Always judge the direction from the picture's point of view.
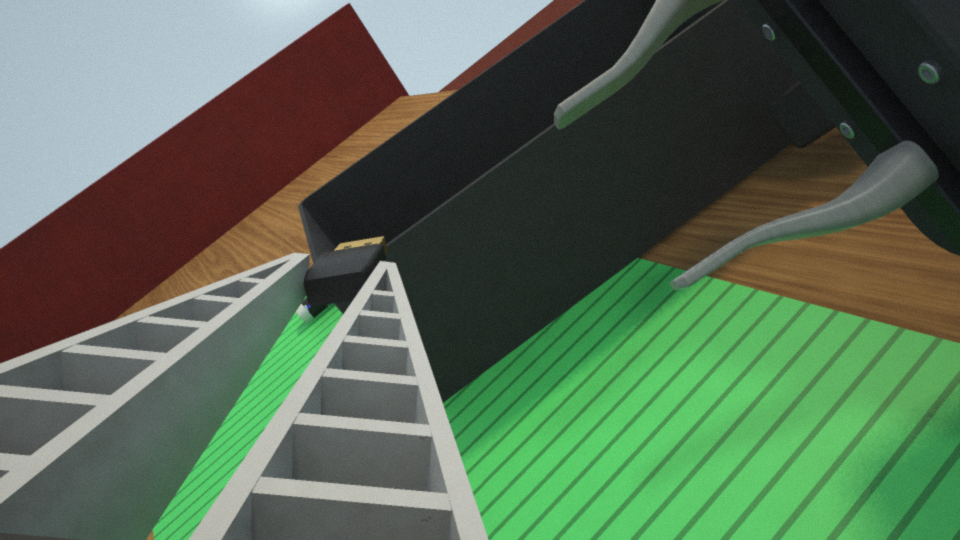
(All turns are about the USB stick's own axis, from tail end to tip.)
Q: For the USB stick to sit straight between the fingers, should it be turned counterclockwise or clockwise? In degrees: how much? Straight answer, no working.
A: 16 deg clockwise

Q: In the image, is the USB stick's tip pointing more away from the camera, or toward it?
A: Away
